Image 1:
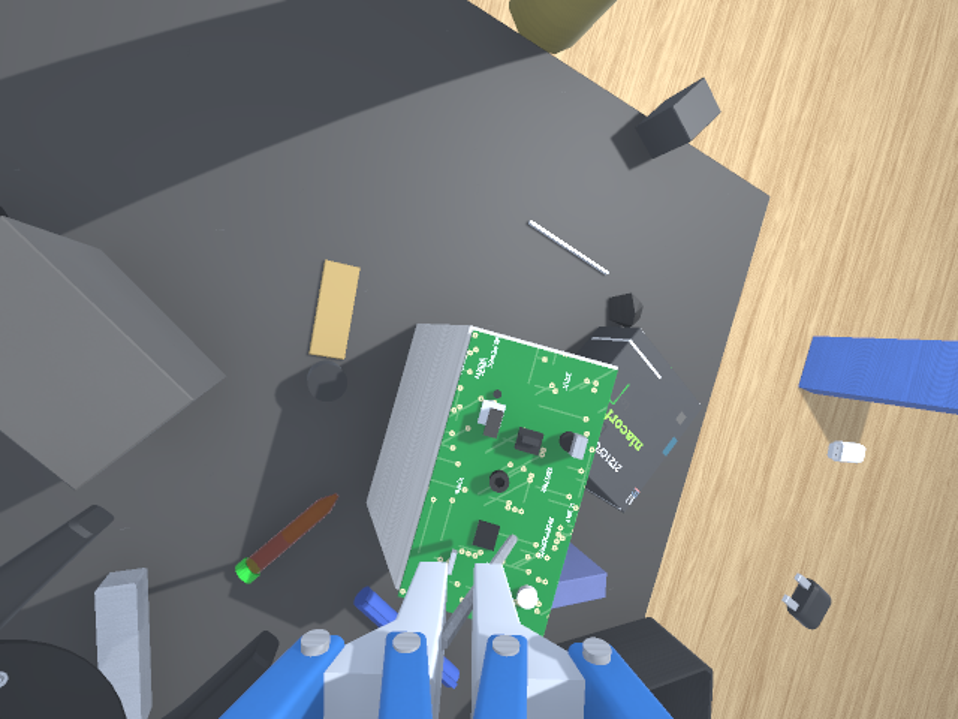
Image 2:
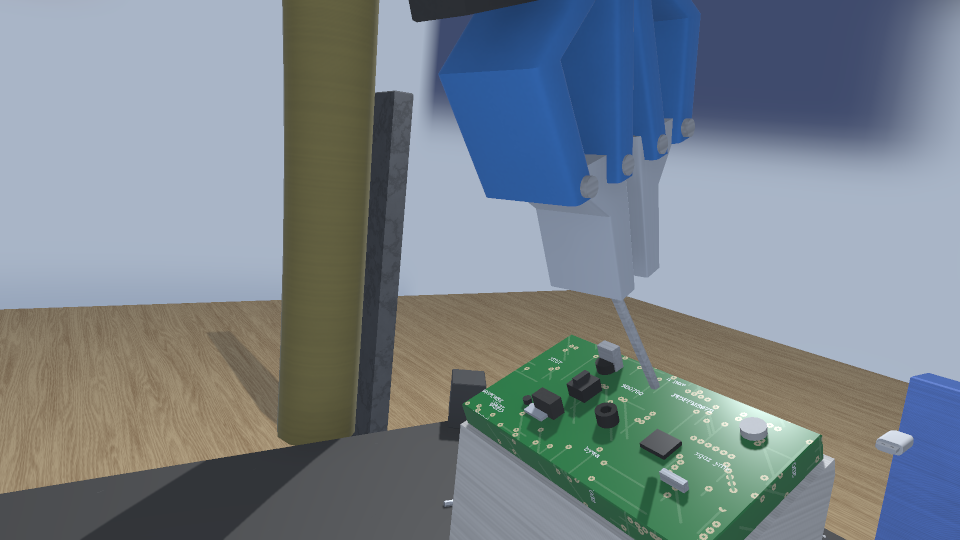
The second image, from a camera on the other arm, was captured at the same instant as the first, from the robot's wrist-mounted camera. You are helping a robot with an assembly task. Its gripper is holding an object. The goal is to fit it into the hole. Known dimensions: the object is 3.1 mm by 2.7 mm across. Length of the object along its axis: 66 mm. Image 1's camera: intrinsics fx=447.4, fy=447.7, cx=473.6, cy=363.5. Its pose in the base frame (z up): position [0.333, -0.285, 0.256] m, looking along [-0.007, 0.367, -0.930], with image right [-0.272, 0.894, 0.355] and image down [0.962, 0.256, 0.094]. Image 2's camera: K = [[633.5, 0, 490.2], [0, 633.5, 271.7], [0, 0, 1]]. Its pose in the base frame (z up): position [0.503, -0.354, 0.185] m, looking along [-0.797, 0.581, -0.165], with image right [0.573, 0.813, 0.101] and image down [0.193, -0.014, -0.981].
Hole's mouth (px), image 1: (499, 482)
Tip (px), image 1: (513, 538)
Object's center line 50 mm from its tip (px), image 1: (466, 606)
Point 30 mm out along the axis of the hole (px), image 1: (500, 507)
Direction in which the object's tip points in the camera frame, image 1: [0.30, 0.06, 0.95]
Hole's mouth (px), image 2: (605, 409)
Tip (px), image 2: (655, 386)
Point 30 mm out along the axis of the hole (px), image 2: (588, 329)
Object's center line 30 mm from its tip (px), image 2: (624, 316)
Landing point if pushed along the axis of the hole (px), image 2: (659, 411)
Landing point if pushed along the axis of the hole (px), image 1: (511, 528)
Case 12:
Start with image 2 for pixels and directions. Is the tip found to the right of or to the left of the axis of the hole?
Right
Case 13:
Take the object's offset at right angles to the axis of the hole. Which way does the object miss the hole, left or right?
right
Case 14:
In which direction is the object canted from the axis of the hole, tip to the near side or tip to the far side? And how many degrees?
Far side, 11.6°
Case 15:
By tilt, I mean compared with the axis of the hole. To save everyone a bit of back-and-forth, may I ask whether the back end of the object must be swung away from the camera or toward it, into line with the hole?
Away
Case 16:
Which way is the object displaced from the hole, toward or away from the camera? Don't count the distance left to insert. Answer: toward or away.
toward
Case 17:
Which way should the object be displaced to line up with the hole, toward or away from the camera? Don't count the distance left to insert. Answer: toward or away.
away
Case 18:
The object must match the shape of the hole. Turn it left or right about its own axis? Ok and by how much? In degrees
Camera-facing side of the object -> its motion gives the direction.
Unclear from this view: somewhere between 41.0° left and 2.0° left. I'd look again from closer, or from another side.
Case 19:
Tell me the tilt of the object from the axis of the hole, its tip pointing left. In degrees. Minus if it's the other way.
-10.0
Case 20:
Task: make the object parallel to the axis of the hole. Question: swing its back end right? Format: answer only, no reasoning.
Yes
